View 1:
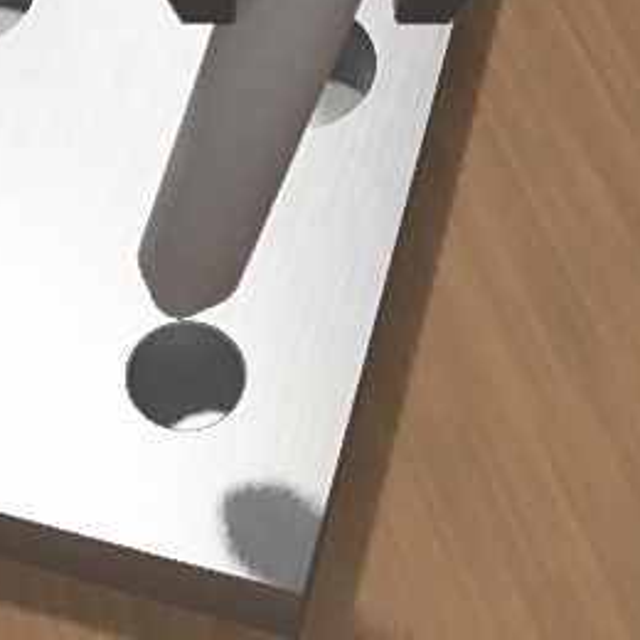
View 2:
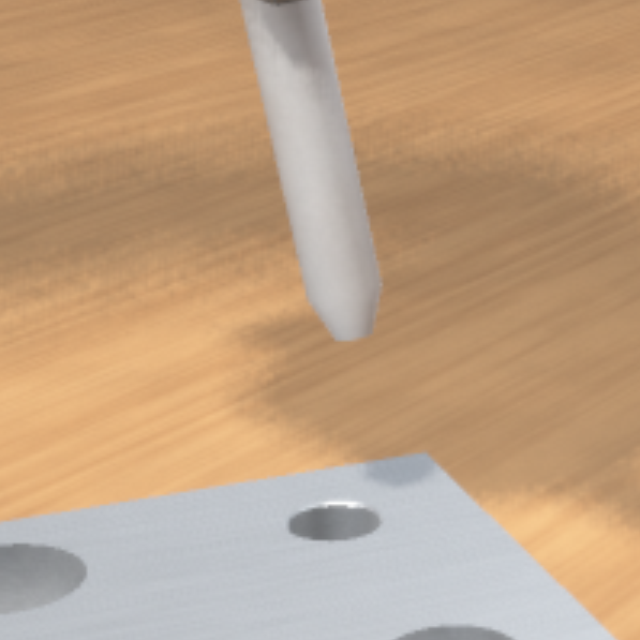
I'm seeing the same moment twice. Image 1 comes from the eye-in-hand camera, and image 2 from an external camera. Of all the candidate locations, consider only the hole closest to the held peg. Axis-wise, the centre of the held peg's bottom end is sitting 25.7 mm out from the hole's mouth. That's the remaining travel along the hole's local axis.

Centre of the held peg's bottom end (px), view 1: (177,296)
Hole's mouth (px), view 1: (185,374)
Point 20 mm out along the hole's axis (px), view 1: (180,282)
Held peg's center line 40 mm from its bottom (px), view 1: (278,33)
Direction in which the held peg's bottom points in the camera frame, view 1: [-0.23, 0.63, 0.74]
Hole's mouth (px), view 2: (334,520)
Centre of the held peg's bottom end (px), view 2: (354,336)
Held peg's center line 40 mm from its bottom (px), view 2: (288,34)
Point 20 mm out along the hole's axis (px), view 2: (326,384)
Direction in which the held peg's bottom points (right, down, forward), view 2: [0.18, 0.94, 0.30]
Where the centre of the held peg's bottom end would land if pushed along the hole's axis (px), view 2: (363,511)
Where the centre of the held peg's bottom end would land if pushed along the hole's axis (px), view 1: (184,415)

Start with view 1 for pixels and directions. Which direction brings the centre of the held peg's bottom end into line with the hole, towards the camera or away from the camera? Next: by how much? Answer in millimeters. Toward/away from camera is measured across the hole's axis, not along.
Away, 4.8 mm

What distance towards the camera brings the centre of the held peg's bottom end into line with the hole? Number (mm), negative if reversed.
-4.8

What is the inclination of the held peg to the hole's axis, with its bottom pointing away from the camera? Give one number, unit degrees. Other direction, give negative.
-1

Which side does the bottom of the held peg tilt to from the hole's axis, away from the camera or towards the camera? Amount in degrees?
Towards, 1°

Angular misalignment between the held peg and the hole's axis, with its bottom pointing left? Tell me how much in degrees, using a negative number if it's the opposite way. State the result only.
14
